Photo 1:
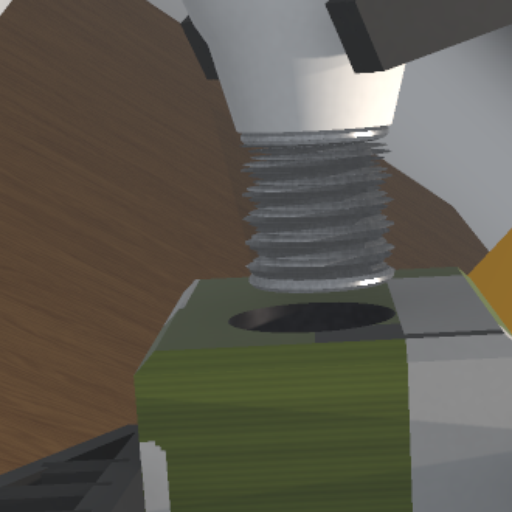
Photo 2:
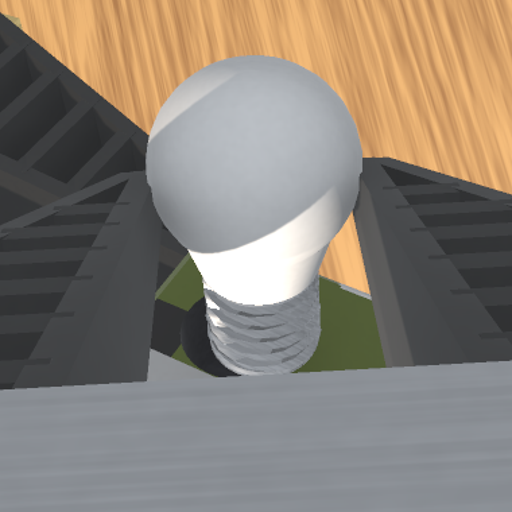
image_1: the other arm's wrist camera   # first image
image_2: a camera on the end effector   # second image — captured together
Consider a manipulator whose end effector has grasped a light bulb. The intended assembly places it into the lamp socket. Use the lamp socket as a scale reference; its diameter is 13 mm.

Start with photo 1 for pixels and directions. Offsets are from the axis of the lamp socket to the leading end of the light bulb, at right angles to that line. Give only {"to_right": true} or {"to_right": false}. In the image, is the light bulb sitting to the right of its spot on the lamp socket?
{"to_right": true}
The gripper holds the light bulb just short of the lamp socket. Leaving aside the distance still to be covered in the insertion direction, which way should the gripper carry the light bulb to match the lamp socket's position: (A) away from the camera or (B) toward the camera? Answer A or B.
B
